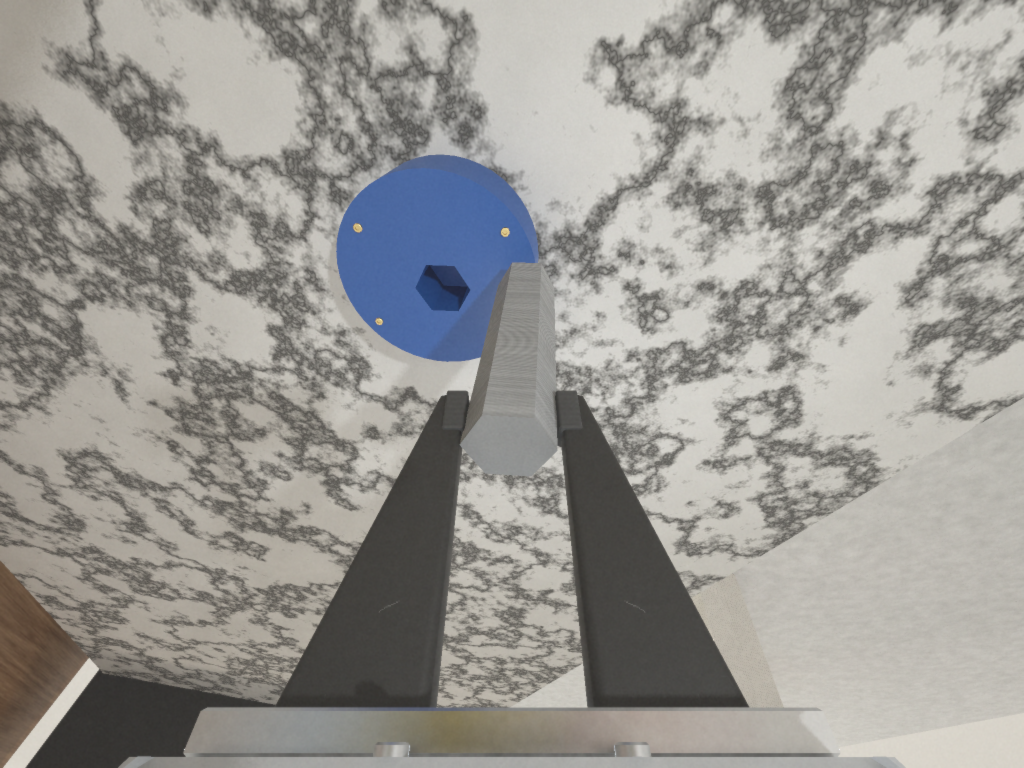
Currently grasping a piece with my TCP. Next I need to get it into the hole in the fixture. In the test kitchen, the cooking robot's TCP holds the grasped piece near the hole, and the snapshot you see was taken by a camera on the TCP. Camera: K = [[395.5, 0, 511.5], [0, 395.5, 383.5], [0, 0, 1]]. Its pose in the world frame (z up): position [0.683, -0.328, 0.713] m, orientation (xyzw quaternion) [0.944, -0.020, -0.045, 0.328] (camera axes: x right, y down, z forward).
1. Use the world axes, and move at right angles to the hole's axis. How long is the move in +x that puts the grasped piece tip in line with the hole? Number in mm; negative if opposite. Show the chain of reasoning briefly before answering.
Move right ≈ -38.5 mm, along [0.93, -0.38, 0.00]
Move away from the camera ≈ 20.8 mm, along [-0.38, -0.93, 0.00]
x: -38.5 × 0.93 + 20.8 × -0.38 = -43.7 mm
Answer: -43.7
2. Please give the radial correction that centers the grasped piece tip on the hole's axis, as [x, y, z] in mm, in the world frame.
[-43.5, -4.8, 0.0]
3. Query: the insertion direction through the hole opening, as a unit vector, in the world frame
[0.00, 0.00, -1.00]
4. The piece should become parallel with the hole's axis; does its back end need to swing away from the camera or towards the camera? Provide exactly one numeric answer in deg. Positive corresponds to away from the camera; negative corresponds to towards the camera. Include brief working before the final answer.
Tip at [526, 286]
50 mm back along its center line: [519, 343]
If it were straight, that would be at [520, 343]
The difference has a component of 0.1 px away from the camera
At about 2.28 px/mm, that's 0.1 / 2.28 = 0.0 mm
Its back end leans asin(0.0 / 50) = 0° that way
Answer: 0
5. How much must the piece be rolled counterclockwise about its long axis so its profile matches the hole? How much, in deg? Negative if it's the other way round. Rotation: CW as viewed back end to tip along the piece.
0
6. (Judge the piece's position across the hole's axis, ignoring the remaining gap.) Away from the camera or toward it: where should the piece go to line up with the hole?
Away from it
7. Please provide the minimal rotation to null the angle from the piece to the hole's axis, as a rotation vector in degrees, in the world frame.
[0, 0, 0]
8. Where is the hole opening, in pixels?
[442, 288]
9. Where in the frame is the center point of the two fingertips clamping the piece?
[511, 400]
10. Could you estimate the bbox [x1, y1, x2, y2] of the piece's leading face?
[499, 262, 552, 308]
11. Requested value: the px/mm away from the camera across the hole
1.8
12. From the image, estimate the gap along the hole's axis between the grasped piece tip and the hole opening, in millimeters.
10.8
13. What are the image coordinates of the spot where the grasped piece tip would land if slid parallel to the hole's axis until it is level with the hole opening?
[527, 277]
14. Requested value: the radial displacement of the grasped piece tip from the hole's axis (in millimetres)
43.8
